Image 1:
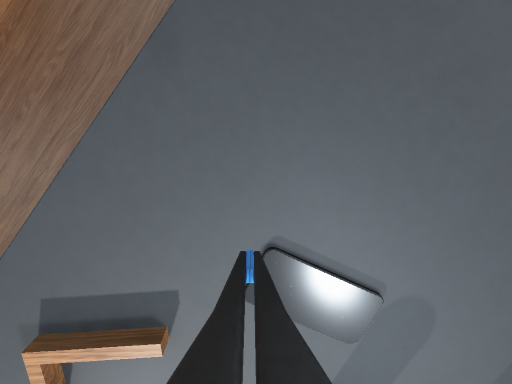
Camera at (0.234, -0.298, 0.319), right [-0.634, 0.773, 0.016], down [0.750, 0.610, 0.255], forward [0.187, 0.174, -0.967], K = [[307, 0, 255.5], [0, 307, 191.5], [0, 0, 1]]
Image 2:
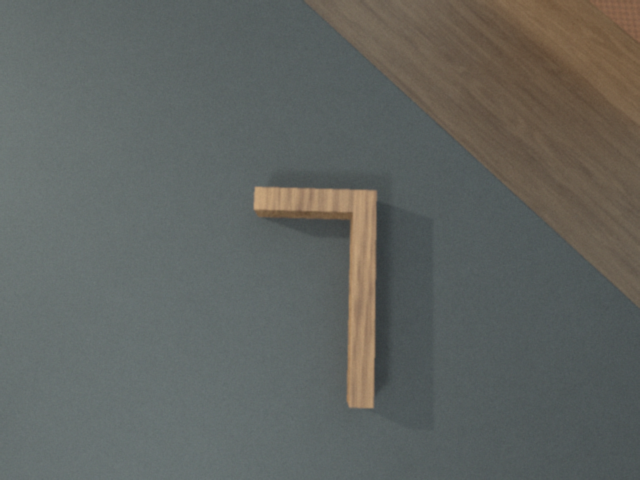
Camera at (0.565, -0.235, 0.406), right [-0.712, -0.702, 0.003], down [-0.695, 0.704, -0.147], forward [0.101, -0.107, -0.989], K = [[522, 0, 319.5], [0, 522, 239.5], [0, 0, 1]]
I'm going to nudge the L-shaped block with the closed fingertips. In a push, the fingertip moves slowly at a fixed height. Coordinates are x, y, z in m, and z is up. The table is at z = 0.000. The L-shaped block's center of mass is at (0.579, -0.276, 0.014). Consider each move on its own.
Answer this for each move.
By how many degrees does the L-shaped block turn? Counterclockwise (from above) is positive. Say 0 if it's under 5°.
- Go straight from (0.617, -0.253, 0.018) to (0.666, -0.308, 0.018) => -20
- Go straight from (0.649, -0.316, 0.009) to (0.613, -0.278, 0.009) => 10
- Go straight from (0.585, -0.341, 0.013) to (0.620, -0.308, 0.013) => 19
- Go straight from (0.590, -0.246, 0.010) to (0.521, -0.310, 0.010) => 19
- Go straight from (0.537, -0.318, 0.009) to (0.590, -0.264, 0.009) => 0
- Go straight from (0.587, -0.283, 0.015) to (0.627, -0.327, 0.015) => 0
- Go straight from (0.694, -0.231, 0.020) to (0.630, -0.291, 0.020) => -15
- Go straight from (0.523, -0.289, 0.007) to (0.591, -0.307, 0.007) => 7
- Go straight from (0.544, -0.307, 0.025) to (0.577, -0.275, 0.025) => 0
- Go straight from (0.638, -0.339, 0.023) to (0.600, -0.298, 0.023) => 0
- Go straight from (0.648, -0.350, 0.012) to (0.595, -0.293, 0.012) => 0
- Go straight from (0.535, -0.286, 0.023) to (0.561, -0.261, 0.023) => -14
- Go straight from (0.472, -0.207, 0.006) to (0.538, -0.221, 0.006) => -11
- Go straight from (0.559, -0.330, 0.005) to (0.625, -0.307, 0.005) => 21
